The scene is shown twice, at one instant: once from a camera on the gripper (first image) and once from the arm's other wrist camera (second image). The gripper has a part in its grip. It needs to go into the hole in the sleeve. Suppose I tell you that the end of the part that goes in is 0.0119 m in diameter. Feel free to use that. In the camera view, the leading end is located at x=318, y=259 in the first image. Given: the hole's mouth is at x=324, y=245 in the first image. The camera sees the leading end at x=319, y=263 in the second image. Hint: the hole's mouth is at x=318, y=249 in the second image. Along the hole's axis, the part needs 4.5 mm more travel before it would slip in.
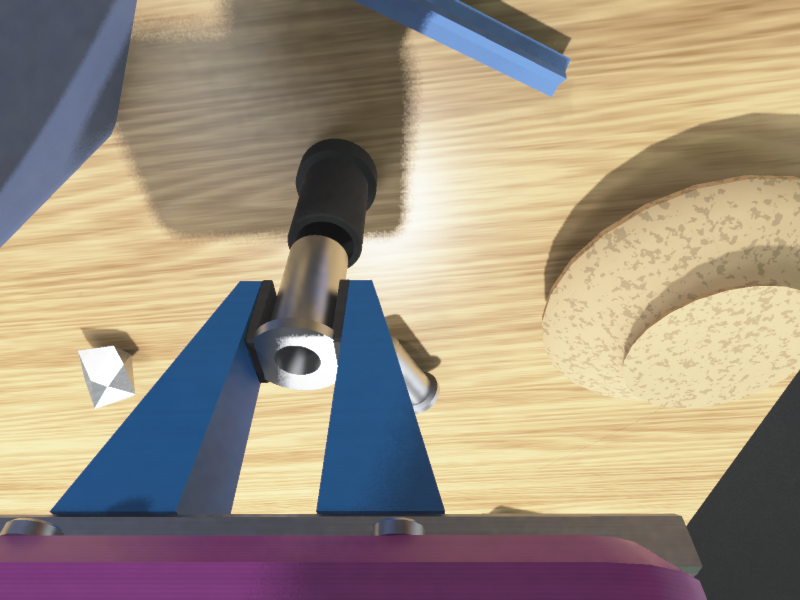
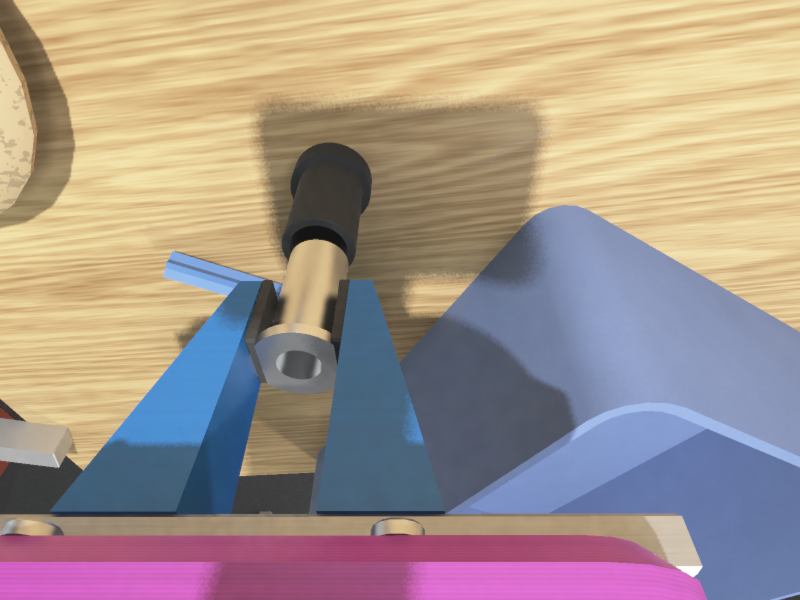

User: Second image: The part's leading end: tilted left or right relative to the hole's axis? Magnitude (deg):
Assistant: 0 degrees

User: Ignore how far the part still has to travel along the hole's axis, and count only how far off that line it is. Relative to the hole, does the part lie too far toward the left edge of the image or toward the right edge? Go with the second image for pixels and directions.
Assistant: It lies too far toward the right edge.
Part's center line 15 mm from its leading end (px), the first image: x=308, y=311
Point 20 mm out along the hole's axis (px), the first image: x=311, y=313
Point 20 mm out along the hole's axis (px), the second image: x=304, y=317
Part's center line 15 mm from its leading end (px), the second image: x=308, y=315
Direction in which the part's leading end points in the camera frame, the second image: [0.01, -0.69, 0.72]
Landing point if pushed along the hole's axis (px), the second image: x=322, y=249
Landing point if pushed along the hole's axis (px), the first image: x=321, y=245
